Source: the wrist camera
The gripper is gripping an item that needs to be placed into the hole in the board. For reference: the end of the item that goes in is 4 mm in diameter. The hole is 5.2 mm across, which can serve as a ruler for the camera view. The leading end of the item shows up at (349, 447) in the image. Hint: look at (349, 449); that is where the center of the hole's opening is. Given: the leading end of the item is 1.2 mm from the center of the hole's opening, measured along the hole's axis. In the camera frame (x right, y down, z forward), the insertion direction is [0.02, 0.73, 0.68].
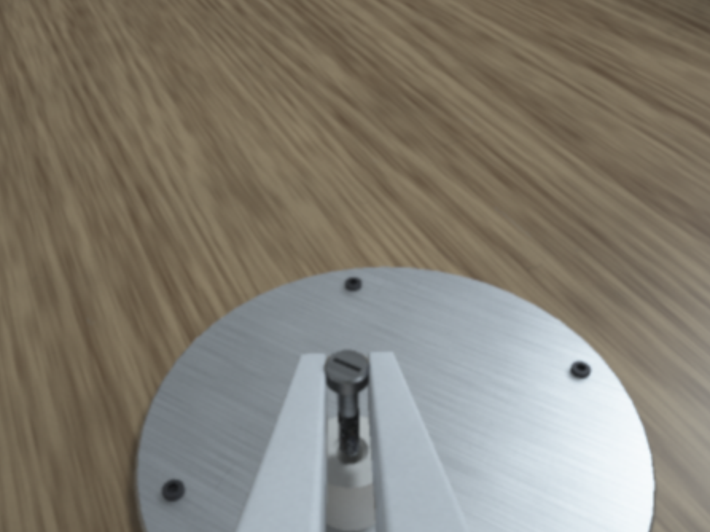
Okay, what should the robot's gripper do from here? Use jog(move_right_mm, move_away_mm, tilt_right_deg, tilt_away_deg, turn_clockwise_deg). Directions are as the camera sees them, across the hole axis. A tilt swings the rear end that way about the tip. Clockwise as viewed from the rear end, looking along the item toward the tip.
jog(0.0, 0.4, 0, 0, 0)
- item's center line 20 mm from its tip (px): (347, 376)
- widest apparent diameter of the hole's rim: 28 px
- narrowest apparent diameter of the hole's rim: 23 px
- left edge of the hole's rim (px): (335, 450)
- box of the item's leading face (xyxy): [338, 439, 360, 456]
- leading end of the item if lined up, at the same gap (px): (349, 446)
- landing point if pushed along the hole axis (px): (349, 451)
